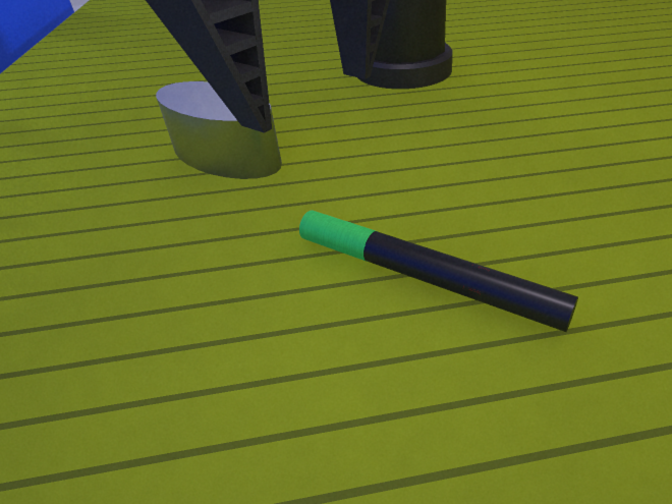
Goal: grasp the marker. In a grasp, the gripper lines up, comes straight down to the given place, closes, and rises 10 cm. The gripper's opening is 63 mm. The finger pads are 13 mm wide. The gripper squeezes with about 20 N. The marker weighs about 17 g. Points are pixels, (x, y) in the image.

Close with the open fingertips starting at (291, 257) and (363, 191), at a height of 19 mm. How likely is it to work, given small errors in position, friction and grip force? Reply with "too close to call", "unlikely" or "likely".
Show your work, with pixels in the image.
Way in: clear.
Between the pads: nothing. They close 3 mm short of it.
Answer: unlikely
